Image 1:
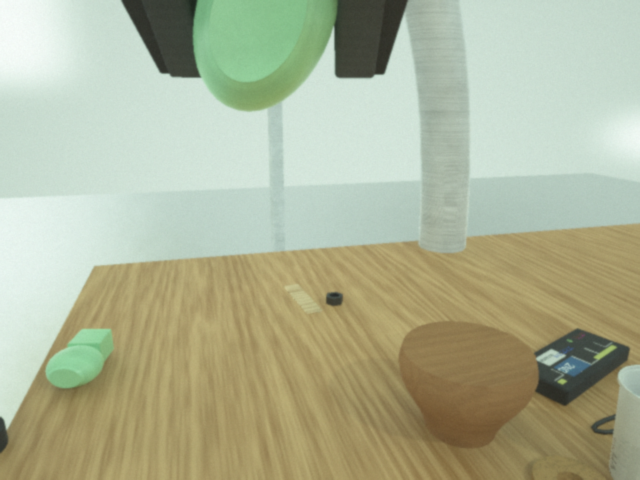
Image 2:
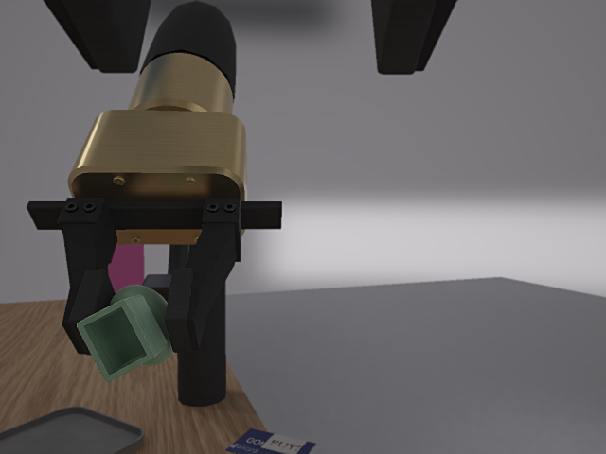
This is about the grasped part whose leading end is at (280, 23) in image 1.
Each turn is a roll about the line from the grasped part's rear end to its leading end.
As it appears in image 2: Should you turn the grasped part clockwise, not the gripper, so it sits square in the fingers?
yes

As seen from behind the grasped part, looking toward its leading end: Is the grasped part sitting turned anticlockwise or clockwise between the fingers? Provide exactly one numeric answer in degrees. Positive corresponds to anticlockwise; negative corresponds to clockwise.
-27

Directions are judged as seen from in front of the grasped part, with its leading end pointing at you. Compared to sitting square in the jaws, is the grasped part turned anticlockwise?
yes

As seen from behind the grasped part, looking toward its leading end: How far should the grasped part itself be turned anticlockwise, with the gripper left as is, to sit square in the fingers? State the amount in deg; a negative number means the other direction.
27
